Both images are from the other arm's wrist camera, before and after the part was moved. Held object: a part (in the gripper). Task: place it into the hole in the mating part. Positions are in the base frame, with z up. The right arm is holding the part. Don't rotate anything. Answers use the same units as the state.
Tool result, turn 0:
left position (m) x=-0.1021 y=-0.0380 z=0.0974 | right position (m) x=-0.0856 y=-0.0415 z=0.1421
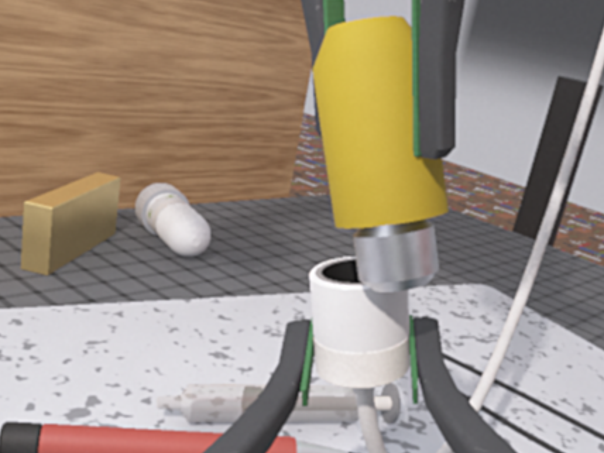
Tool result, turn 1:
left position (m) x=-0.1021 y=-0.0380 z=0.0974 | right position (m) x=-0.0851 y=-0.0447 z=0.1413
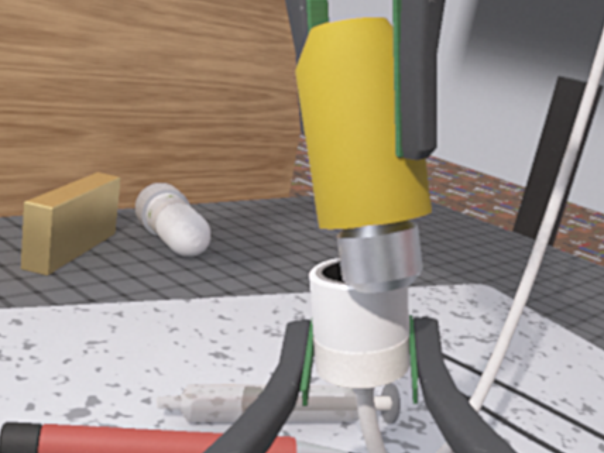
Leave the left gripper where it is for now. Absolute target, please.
x=-0.1021 y=-0.0380 z=0.0974
